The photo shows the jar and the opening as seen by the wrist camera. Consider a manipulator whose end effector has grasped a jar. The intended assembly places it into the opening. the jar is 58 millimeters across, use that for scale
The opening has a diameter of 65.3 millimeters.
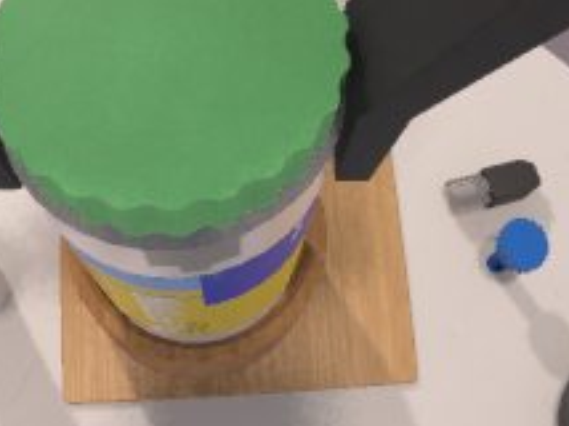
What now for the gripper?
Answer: Swing the jar's back end 2° right, pivoting on its lower end. Move the jar 4.2 mm farther from the camera. Then slide it straight in.
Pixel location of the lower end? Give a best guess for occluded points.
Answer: [195, 243]
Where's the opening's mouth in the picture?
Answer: [195, 230]
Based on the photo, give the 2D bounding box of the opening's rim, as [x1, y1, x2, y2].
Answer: [85, 129, 307, 341]
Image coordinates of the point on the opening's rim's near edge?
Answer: [200, 341]
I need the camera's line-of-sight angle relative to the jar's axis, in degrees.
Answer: 17°
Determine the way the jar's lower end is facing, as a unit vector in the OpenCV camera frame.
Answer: [0.00, 0.20, 0.98]
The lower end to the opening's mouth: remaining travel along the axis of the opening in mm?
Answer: Hard to tell at this size: about 0 to 18 mm. A closer look would settle it.
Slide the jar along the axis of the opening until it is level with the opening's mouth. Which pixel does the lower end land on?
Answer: [195, 244]
